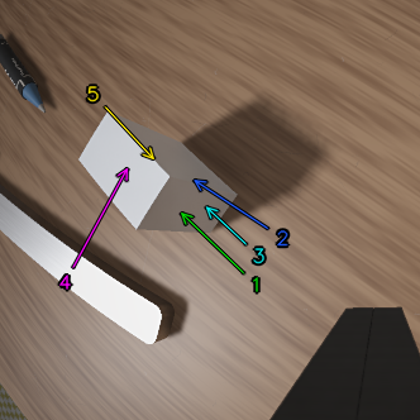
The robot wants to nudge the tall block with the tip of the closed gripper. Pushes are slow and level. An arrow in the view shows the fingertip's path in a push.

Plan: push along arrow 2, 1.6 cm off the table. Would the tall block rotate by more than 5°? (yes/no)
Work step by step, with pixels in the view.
The push goes from (267, 228) to (195, 180).
In the view, it goes mostly left.
The center of mass is at (161, 177). Projected to the push's height, it's at (178, 182).
The push's line passes above the center of mass.
Pushing left, above the center of mass, turns it counterclockwise.
Answer: yes
